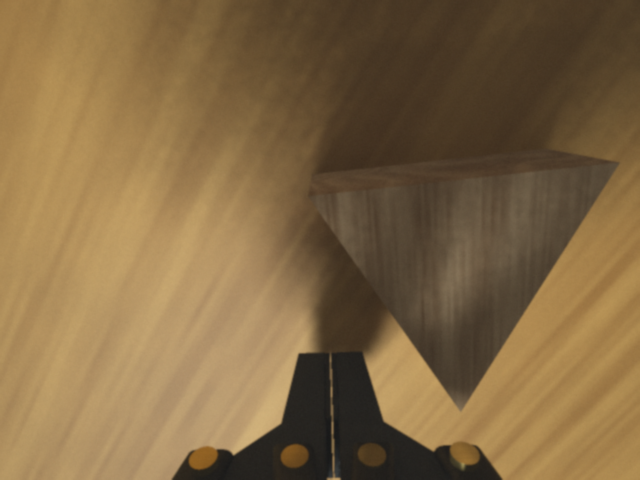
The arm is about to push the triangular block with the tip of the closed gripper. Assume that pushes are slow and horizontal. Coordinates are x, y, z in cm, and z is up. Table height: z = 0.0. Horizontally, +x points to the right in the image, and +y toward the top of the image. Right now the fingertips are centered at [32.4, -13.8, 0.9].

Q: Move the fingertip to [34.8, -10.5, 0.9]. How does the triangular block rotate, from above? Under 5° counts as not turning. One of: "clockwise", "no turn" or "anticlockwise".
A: anticlockwise

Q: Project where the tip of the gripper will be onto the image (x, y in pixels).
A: [442, 256]

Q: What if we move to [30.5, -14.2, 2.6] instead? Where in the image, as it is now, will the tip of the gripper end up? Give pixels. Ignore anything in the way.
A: [247, 445]

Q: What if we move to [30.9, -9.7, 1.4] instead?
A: [262, 230]

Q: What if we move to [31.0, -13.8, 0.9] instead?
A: [276, 378]

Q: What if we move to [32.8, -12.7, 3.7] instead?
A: [358, 431]
